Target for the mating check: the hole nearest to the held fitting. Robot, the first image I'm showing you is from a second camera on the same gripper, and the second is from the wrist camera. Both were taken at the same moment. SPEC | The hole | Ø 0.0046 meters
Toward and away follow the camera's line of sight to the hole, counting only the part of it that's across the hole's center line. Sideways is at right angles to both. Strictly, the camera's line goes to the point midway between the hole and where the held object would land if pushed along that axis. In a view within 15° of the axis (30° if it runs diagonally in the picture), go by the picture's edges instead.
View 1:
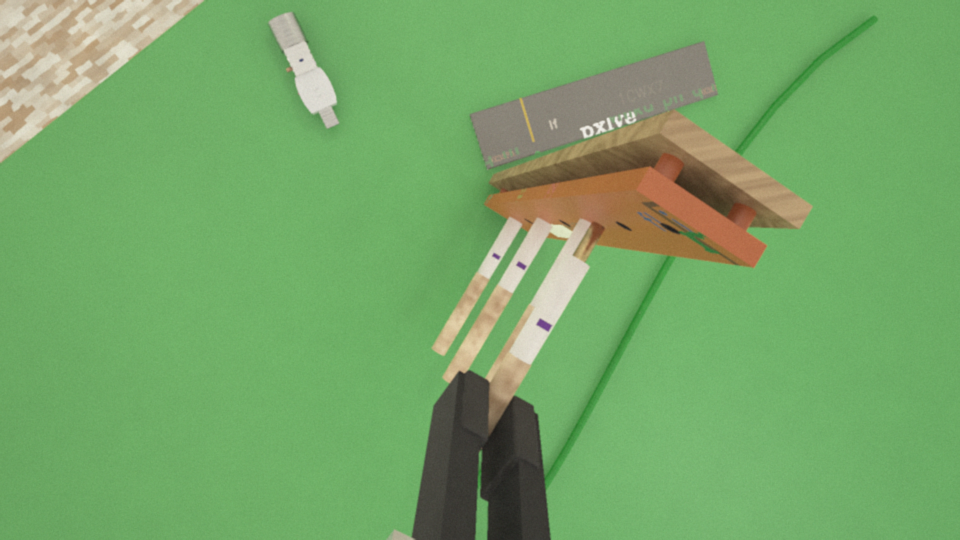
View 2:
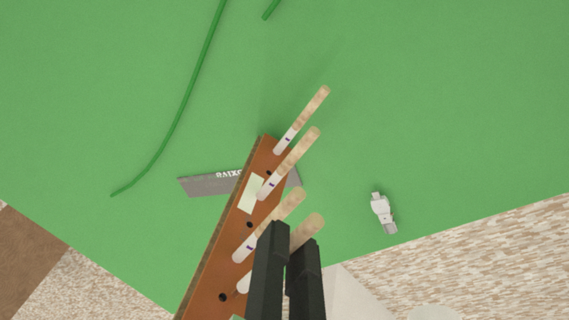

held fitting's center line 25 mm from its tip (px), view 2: [254, 276]
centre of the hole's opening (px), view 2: [222, 297]

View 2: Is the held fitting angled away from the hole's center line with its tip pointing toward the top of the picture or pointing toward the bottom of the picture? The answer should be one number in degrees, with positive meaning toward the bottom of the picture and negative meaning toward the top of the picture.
0
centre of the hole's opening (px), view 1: [623, 226]
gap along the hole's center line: 2.7 mm
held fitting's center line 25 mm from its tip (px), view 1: [551, 305]
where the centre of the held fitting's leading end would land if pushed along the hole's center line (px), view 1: [604, 216]

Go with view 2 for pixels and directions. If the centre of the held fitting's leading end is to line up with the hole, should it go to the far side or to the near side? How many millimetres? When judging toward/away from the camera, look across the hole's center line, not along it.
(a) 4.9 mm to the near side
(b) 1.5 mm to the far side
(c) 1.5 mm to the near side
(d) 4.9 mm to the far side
a
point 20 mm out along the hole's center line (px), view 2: [237, 283]
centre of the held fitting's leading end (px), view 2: [234, 294]
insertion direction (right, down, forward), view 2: [-0.49, 0.60, 0.63]
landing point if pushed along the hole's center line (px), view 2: [232, 296]
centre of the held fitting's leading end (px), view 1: [599, 224]
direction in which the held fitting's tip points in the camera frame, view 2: [-0.49, 0.60, 0.63]
